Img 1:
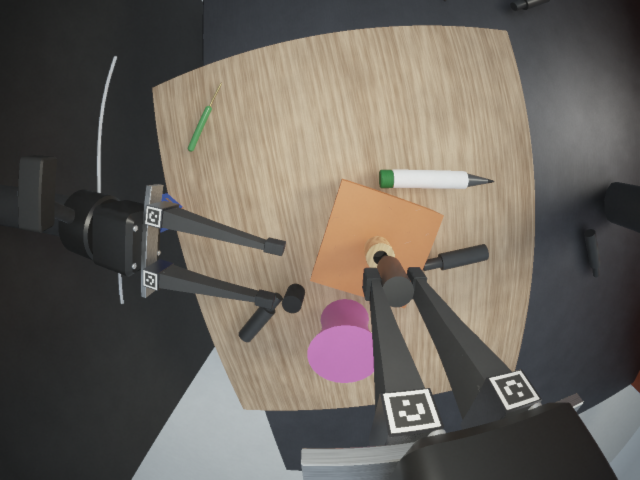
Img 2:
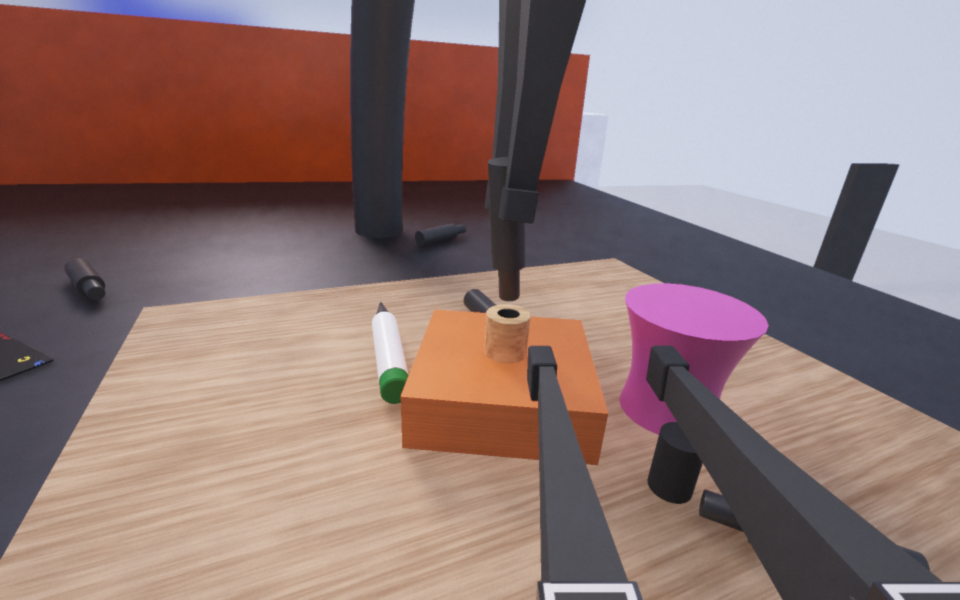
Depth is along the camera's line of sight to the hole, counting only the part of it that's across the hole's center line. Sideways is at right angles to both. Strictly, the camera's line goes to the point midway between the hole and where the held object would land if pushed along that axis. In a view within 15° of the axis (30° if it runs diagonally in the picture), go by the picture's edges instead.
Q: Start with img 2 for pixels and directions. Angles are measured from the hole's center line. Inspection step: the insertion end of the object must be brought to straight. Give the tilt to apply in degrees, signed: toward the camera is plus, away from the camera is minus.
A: 6.2°
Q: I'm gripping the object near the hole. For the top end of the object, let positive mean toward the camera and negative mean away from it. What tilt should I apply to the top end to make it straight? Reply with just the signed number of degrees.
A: -6.2
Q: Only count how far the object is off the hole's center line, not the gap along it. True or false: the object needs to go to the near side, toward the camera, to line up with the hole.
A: True
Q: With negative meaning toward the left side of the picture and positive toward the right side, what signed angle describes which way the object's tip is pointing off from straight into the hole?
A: +4.8°
